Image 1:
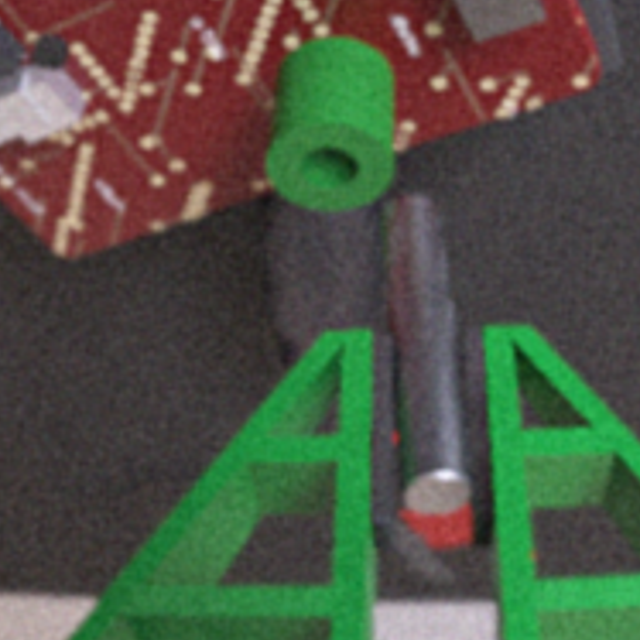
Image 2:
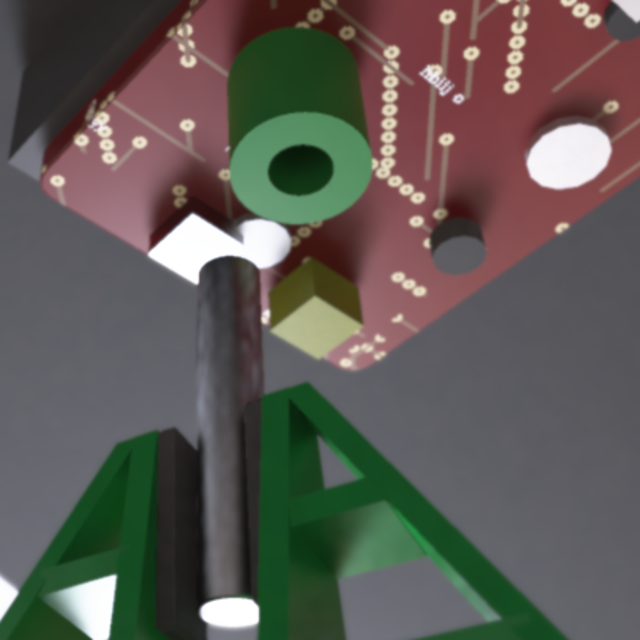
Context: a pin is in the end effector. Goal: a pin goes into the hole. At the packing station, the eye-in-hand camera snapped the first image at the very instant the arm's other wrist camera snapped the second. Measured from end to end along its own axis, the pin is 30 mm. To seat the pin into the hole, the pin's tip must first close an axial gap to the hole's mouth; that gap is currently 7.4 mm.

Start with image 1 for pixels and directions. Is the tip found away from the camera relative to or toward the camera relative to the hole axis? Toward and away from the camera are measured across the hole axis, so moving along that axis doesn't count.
Toward
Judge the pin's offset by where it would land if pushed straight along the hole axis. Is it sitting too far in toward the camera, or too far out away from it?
Too far in toward the camera
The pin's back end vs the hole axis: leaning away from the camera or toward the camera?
Toward
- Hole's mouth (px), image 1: (329, 168)
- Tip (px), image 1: (410, 215)
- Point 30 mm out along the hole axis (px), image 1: (314, 446)
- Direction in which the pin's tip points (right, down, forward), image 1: [-0.06, -0.71, 0.70]
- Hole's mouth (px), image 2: (300, 170)
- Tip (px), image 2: (229, 272)
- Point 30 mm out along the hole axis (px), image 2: (327, 457)
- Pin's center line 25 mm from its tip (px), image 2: (232, 549)
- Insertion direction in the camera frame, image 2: [0.00, -0.75, 0.66]
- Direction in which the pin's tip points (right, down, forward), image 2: [0.00, -0.83, 0.55]
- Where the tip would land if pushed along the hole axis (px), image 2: (227, 213)
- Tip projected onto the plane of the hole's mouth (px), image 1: (409, 156)
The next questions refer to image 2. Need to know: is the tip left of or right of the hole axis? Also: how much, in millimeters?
Left, 6.5 mm
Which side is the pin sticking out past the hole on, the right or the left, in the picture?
left
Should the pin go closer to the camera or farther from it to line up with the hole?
Closer
